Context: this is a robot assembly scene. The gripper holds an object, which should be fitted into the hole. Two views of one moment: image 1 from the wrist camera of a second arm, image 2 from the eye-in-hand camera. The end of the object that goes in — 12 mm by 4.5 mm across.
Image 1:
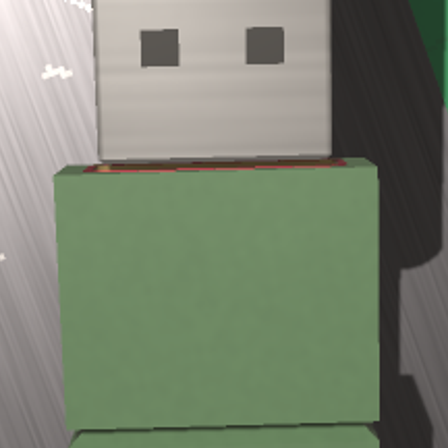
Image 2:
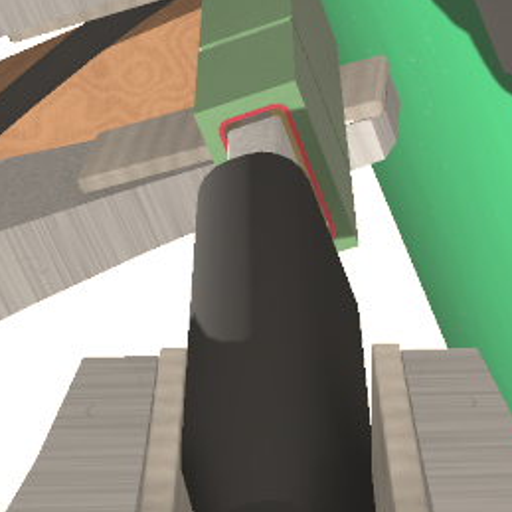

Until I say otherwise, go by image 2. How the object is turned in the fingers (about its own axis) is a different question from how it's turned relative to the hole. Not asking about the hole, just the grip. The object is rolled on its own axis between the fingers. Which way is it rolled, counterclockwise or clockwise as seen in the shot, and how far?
Counterclockwise, 19°
